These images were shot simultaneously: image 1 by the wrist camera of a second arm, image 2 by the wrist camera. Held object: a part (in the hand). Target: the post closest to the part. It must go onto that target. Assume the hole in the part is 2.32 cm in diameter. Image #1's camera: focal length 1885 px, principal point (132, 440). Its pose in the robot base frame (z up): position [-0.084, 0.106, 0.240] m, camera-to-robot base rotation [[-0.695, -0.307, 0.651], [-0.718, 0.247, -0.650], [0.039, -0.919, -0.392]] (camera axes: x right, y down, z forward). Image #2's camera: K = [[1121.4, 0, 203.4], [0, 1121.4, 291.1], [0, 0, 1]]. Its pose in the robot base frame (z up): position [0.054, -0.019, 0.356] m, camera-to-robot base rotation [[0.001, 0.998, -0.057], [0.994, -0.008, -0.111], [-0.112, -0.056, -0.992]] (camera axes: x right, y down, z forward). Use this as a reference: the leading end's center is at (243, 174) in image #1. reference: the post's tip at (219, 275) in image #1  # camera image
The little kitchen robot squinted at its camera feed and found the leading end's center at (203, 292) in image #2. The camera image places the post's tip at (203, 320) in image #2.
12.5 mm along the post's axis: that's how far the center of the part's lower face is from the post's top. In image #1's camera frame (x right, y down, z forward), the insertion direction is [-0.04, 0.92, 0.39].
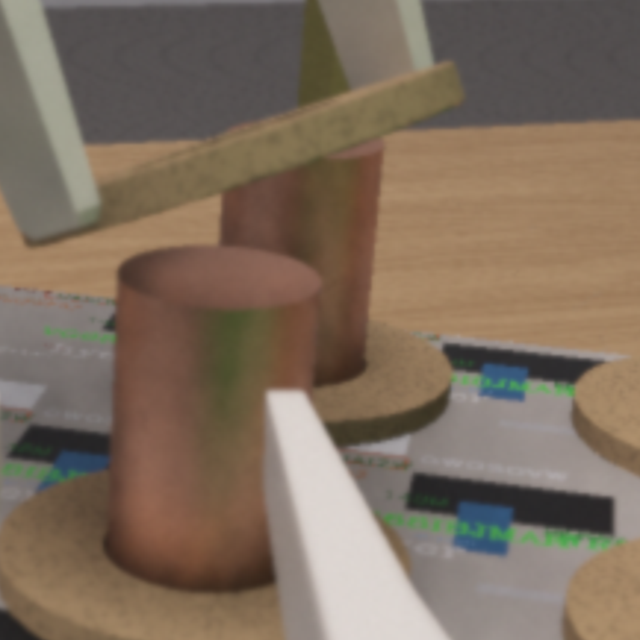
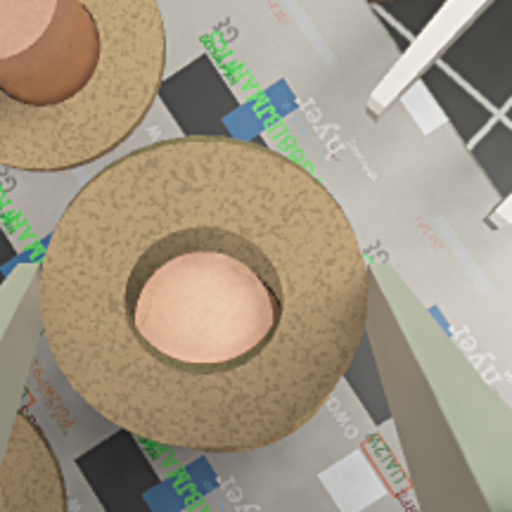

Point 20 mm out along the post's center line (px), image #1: (230, 94)
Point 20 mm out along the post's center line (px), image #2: (188, 316)
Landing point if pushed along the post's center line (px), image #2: (212, 296)
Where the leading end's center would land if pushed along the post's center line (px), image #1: (236, 287)
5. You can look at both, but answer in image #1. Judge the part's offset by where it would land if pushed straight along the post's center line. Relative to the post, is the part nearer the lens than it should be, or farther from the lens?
Nearer
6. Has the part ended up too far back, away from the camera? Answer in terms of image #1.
No
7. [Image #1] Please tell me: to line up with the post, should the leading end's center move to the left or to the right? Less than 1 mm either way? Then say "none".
Left
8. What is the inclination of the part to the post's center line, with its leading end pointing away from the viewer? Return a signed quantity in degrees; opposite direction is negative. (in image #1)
-12
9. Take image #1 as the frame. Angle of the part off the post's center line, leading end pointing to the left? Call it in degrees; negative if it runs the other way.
-22
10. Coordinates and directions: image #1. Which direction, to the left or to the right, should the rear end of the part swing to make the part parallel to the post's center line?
Right
